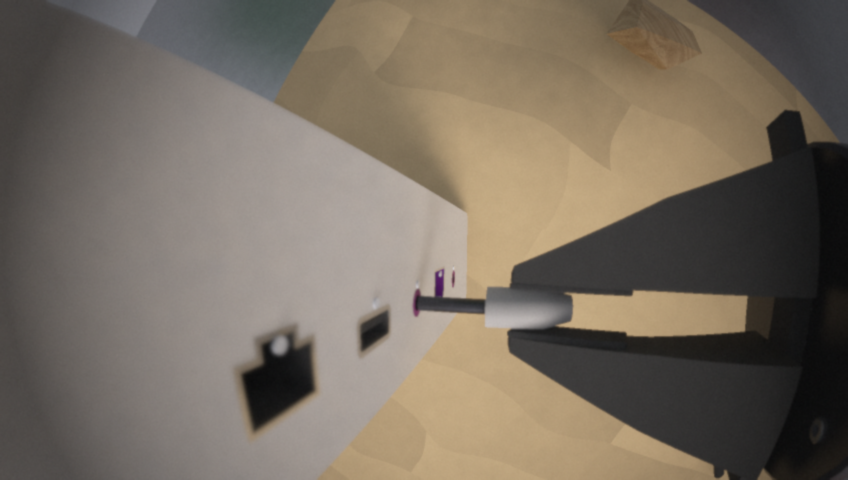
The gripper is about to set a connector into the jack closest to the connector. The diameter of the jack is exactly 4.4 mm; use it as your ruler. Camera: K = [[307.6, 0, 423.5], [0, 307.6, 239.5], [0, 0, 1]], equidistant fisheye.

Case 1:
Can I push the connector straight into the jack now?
Yes. It's lined up and straight, so push it straight in.

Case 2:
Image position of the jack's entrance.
(417, 302)

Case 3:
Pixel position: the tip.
(417, 302)

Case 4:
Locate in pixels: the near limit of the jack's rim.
(414, 302)

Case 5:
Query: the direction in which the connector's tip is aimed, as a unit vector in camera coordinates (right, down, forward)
[-0.96, -0.01, 0.28]

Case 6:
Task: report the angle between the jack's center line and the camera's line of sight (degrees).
73

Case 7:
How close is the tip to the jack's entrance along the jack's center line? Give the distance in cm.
0.0 cm

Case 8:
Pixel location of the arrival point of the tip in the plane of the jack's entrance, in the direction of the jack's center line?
(417, 302)

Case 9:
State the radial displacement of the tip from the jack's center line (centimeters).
0.0
